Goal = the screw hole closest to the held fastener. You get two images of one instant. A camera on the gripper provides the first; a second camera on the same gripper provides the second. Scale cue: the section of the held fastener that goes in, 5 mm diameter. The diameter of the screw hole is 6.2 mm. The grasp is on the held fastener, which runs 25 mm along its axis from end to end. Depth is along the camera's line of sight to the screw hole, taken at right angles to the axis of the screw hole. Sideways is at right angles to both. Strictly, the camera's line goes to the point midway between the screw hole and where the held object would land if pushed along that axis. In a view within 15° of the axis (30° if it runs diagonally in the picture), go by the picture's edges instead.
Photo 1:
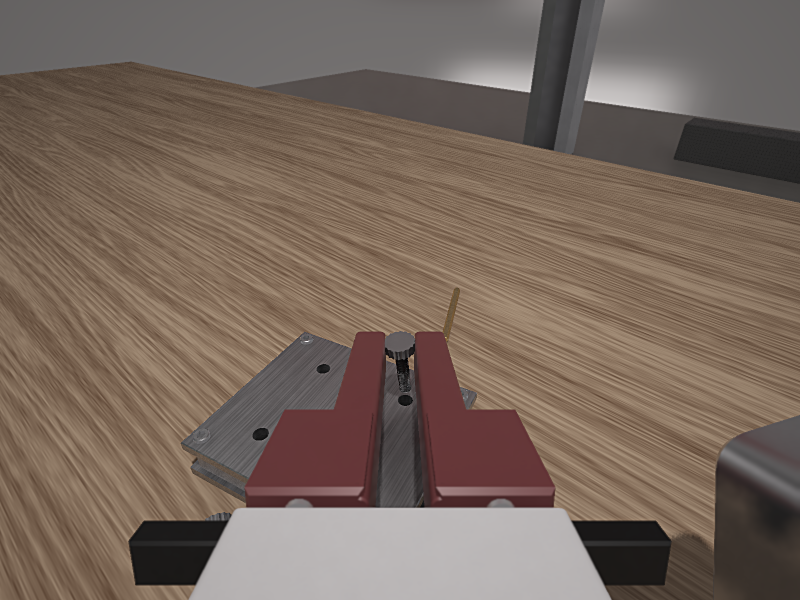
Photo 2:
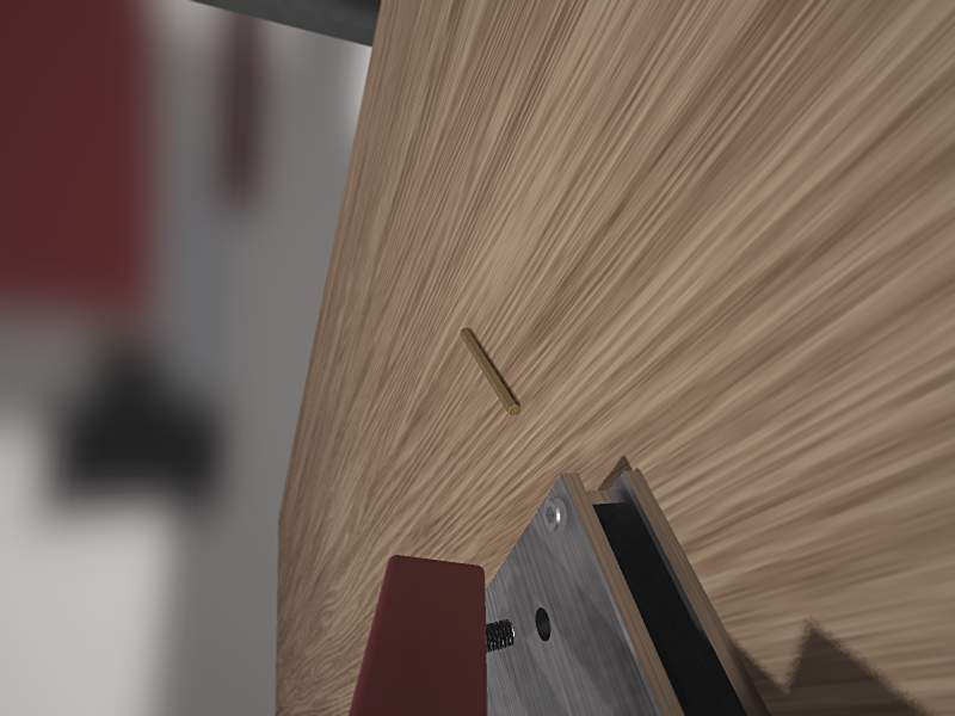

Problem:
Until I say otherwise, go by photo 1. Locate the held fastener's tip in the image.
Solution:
[405, 388]

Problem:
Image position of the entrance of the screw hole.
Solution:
[405, 400]

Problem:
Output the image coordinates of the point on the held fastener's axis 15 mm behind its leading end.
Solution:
[401, 361]

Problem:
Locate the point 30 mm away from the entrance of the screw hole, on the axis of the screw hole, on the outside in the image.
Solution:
[405, 344]

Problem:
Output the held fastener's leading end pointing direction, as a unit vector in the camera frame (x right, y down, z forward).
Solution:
[0.10, 0.81, 0.57]

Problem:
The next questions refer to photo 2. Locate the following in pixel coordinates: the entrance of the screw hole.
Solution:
[542, 624]

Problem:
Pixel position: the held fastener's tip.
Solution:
[510, 632]

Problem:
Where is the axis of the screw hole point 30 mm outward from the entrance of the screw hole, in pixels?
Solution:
[393, 646]

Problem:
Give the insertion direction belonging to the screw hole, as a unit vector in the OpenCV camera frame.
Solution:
[0.93, 0.05, 0.38]

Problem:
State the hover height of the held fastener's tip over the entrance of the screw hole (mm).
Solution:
7

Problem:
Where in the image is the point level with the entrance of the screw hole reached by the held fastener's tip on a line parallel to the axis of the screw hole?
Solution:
[544, 627]

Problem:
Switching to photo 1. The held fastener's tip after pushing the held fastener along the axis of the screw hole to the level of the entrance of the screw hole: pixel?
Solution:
[405, 401]

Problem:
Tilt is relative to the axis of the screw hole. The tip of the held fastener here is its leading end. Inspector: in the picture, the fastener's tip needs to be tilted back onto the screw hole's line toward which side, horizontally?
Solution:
Left

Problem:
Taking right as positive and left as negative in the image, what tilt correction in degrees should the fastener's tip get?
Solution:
-6°

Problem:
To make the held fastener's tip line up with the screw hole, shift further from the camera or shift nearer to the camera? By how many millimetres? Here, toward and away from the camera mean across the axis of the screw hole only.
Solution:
1 mm further
